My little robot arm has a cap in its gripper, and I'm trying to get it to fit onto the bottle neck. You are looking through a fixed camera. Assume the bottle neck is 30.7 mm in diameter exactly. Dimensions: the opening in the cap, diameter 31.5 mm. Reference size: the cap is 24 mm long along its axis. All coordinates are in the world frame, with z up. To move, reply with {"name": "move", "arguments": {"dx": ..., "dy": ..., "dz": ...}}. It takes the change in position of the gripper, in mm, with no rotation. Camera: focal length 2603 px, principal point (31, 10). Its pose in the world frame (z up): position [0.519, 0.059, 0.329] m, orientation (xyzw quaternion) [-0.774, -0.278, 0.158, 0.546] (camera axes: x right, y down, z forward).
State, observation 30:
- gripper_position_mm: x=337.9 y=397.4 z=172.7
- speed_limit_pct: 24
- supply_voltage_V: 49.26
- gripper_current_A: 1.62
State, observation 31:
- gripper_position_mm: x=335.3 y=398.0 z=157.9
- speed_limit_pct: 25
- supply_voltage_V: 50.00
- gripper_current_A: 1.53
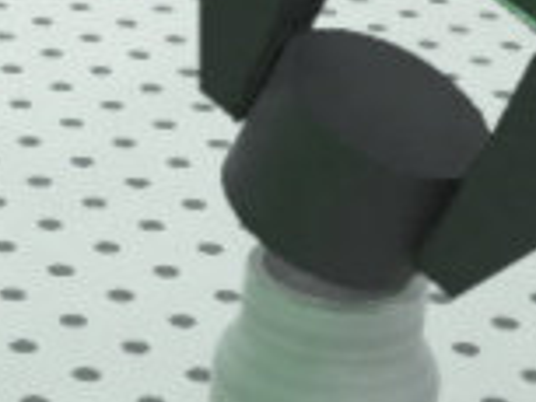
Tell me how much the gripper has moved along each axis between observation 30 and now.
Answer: x=-2.6 y=0.6 z=-14.8

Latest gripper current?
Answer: 1.53 A
